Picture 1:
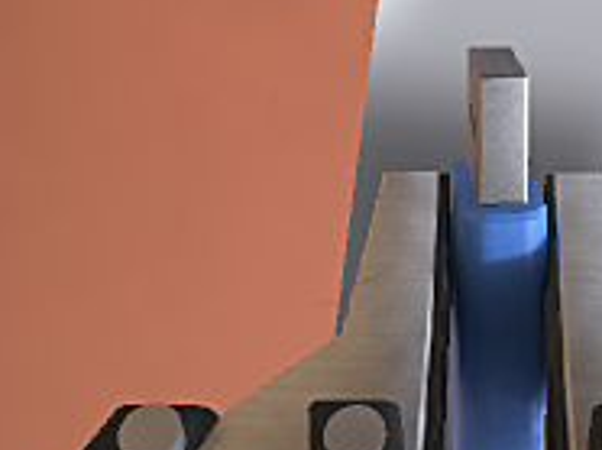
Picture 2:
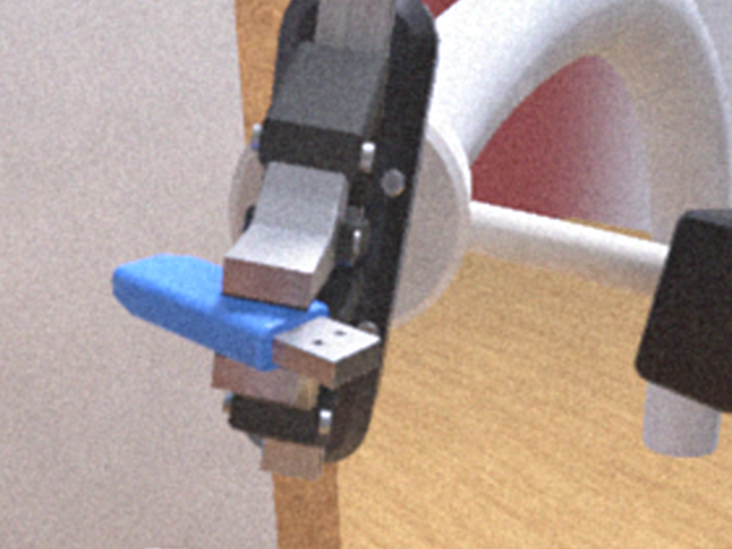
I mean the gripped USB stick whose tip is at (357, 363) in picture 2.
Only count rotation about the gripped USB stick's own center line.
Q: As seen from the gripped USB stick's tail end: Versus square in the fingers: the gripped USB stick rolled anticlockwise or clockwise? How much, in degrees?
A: 7 degrees clockwise
